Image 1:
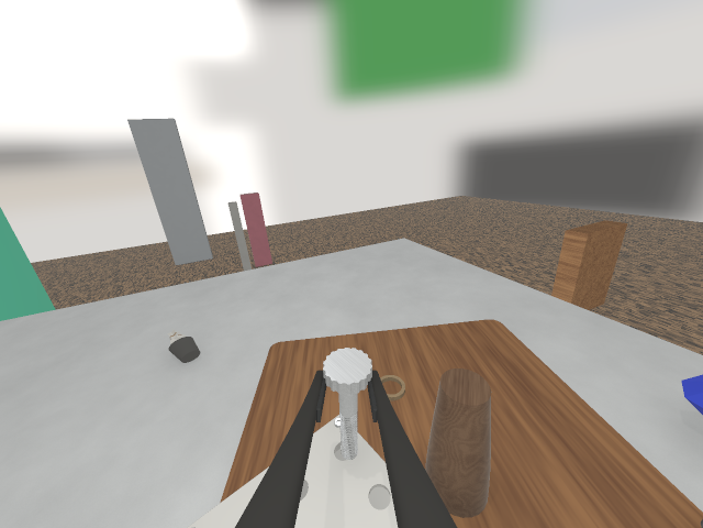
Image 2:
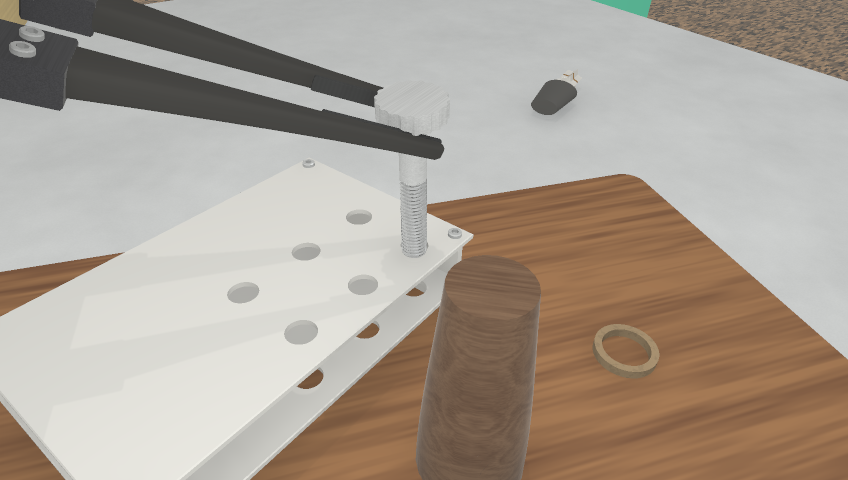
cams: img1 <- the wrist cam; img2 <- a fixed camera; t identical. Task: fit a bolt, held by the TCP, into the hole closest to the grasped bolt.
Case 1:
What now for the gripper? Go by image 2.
Swing the bolt's back end 4° farther from the camera, pivoting on its tip. Shift the bolt 3.7 mm farther from the camera. Then push it straight in.

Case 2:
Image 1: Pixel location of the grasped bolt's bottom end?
[349, 451]

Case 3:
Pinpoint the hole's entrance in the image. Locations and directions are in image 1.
[343, 450]

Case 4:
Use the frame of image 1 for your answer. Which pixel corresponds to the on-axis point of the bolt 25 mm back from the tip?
[348, 422]

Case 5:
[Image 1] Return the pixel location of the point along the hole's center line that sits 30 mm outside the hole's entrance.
[338, 413]

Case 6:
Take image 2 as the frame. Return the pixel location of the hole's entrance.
[414, 245]

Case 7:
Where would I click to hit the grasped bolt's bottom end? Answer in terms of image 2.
[414, 250]

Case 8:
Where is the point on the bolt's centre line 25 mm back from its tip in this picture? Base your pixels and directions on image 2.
[413, 200]

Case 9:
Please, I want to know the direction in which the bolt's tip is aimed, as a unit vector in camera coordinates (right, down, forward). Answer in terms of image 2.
[0.00, 0.74, 0.67]

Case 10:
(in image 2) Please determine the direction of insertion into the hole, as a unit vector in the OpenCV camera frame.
[-0.03, 0.79, 0.61]

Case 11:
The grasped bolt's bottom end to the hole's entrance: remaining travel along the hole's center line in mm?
0.5 mm

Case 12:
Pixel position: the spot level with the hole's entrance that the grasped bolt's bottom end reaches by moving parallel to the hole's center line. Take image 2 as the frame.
[414, 250]

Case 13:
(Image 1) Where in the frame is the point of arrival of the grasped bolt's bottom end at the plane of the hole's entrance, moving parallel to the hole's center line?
[349, 452]

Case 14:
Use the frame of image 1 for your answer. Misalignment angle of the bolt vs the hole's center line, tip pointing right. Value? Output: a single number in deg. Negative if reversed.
-3

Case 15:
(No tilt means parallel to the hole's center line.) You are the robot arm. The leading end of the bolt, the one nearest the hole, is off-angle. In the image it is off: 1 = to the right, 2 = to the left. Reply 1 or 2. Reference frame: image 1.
2
